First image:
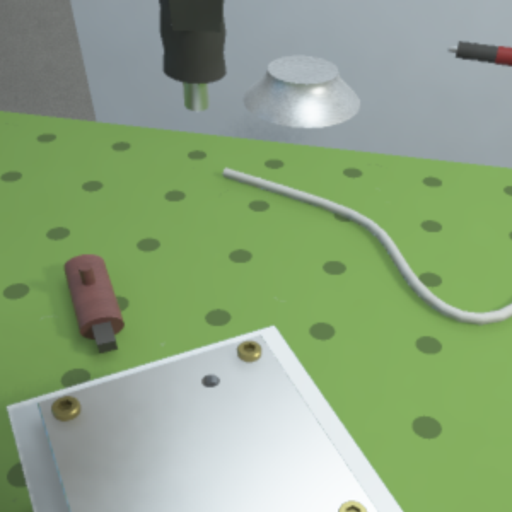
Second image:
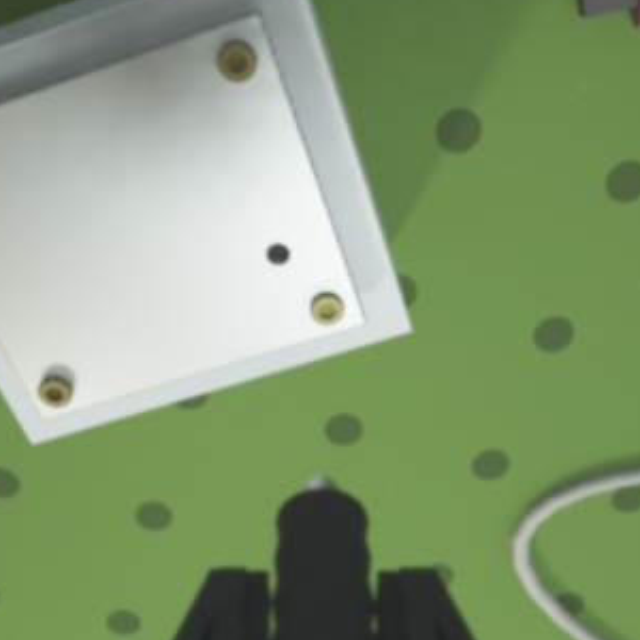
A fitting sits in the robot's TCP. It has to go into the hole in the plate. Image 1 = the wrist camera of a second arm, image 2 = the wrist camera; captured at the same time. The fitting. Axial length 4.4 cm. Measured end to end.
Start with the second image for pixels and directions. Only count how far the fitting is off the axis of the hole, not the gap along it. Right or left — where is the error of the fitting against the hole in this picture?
Right
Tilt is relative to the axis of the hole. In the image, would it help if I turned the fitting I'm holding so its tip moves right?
No
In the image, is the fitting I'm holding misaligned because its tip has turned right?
Yes
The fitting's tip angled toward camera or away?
toward
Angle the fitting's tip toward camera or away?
away
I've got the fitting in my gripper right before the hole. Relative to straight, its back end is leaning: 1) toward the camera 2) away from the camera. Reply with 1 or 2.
2
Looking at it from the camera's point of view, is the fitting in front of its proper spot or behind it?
behind
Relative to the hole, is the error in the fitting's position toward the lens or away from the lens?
Away from the lens
